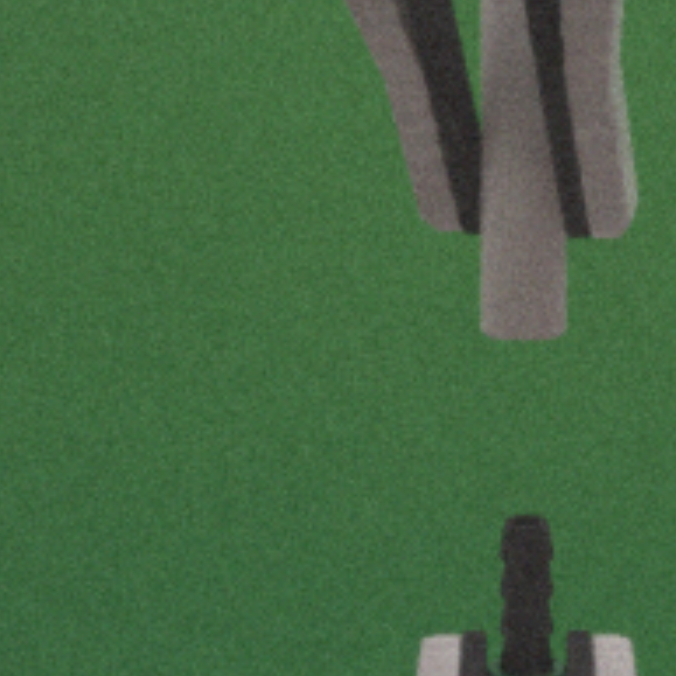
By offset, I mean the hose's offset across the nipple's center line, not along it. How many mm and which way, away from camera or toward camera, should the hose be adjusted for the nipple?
2.0 mm toward the camera.
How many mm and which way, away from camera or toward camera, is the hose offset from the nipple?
2.0 mm away from the camera.
